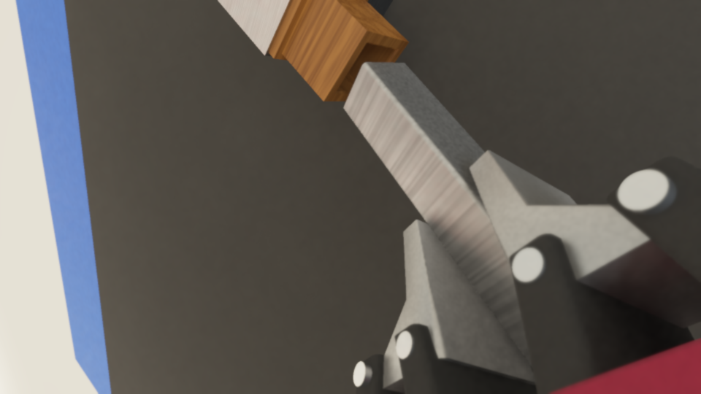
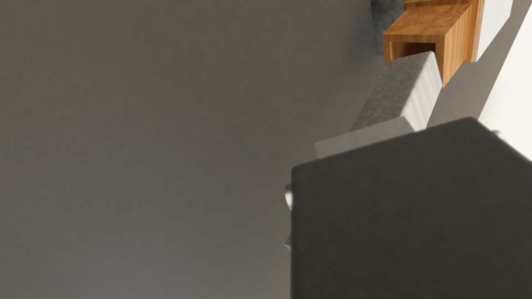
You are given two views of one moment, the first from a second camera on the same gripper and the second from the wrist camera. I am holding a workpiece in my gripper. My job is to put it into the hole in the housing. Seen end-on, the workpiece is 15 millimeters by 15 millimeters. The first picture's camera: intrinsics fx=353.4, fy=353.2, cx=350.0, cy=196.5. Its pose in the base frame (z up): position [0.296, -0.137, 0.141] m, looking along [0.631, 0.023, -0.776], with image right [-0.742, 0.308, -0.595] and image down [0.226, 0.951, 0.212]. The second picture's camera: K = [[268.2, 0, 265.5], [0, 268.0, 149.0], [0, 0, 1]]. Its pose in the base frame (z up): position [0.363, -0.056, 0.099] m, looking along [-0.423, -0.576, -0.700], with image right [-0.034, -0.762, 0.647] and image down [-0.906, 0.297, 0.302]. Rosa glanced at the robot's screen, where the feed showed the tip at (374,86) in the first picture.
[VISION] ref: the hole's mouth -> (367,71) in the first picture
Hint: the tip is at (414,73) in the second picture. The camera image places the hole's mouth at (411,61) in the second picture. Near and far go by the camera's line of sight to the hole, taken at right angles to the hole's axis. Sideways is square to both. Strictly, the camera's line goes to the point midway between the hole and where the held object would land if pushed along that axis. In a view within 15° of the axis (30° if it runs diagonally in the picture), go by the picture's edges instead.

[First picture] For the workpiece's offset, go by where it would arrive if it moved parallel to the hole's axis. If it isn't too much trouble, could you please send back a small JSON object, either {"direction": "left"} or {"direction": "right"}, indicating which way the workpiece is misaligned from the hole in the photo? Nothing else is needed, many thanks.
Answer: {"direction": "left"}

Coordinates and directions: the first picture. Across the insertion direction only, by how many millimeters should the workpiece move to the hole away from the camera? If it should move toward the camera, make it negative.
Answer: +4.1 mm

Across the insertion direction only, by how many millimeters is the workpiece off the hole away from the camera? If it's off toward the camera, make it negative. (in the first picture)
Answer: -4.1 mm

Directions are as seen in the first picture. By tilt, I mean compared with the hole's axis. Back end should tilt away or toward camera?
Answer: away

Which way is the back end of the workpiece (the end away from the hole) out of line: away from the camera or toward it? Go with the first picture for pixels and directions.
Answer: Toward it

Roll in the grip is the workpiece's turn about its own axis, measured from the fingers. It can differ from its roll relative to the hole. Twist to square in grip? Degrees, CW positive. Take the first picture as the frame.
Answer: +11°

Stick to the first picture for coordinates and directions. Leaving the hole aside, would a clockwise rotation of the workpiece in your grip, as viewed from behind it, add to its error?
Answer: No

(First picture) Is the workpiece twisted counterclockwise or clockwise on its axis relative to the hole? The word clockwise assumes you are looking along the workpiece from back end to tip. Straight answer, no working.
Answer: counterclockwise

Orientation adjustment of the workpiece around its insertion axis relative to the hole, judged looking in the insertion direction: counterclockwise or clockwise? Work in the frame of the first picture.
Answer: clockwise

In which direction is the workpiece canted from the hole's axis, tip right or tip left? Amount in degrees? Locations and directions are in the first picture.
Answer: 3° right

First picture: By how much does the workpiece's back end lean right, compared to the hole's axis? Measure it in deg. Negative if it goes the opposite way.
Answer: -3

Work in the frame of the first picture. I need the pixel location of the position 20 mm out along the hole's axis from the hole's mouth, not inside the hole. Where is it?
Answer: (413,119)

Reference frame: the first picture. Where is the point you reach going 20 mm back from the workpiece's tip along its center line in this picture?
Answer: (416,138)

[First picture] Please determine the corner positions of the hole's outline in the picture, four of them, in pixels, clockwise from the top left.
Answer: (367,44), (396,50), (367,93), (336,92)

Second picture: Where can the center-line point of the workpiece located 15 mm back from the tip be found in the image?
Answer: (402,99)

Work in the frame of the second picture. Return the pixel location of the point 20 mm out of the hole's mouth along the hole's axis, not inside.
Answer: (384,93)

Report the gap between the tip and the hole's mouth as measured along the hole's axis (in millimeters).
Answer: 6.9

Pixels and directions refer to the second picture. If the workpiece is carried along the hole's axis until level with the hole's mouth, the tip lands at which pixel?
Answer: (423,62)

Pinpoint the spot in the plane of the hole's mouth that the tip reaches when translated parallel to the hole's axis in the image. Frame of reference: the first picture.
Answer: (358,70)

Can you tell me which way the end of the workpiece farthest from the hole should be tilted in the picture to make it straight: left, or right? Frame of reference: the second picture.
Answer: Left

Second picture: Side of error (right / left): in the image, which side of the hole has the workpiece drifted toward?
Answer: Right
